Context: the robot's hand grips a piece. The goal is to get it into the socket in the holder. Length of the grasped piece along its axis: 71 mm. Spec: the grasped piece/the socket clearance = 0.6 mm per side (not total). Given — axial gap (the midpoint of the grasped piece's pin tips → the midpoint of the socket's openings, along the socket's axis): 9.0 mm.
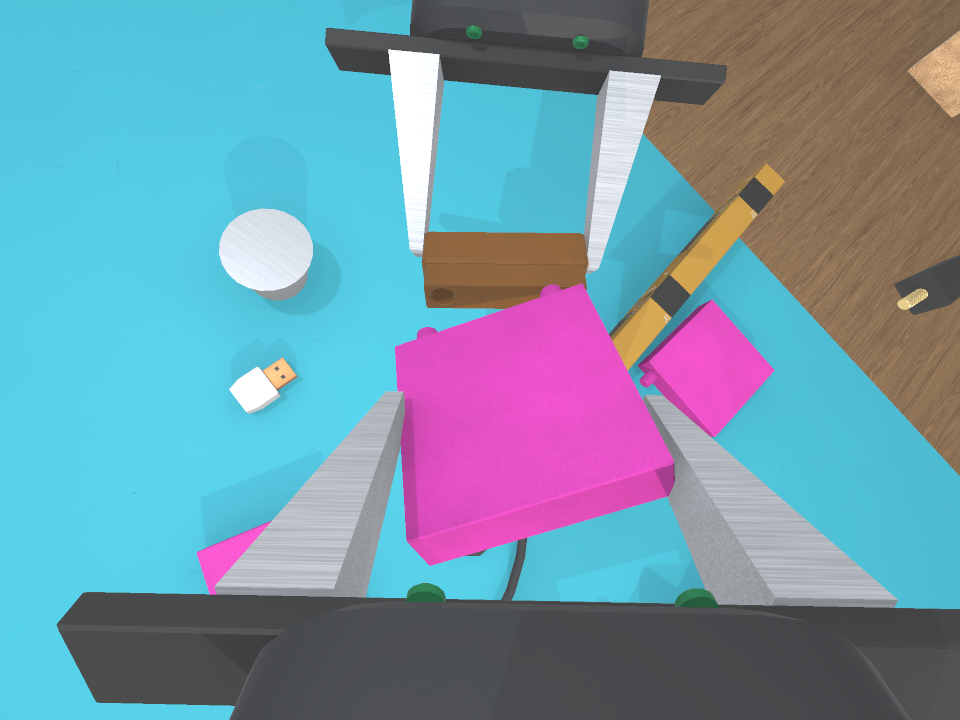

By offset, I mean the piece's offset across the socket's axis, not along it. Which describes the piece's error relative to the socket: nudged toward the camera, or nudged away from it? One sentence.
It's nudged toward the camera.

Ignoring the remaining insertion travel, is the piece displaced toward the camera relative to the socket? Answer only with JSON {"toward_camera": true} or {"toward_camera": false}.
{"toward_camera": true}

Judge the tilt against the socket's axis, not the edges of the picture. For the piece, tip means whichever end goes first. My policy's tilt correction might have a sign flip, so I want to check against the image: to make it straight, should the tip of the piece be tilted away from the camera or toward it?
The tip should be tilted toward the camera.

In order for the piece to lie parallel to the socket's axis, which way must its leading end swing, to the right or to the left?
right

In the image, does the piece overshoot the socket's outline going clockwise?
No.

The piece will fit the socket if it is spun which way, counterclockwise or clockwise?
clockwise

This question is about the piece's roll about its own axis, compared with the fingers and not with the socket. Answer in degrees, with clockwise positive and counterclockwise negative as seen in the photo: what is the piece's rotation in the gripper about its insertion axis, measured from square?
-16.8°

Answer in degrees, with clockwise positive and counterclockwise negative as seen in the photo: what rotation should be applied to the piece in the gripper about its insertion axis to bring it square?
+16.8°

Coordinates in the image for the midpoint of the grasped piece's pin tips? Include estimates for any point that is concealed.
[488, 313]

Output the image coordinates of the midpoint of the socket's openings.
[504, 297]

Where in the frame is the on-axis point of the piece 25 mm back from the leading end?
[503, 369]

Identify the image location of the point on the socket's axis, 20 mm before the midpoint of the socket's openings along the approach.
[505, 348]

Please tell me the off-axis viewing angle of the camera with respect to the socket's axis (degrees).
50.3

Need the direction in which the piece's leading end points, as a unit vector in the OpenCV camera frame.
[-0.16, -0.68, 0.71]

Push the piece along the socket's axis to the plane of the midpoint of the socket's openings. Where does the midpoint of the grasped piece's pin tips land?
[488, 291]

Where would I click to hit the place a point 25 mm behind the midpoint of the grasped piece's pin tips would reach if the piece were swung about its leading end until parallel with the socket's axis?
[487, 382]

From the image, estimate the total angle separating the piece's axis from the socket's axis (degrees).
16.4
